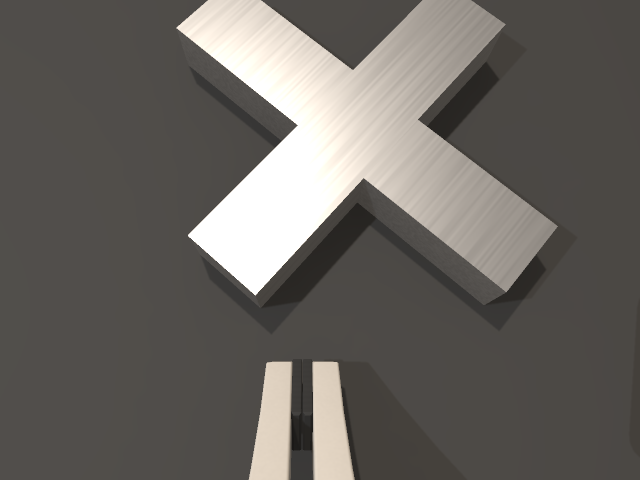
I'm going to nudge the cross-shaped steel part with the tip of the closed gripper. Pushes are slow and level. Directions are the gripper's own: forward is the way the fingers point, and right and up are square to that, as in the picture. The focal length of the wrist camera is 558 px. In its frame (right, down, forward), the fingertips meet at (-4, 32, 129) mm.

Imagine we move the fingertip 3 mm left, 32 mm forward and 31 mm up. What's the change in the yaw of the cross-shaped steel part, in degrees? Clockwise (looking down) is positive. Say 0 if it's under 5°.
19

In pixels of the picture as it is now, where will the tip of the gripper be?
(291, 198)

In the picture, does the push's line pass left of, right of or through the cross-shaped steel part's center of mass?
Left of it
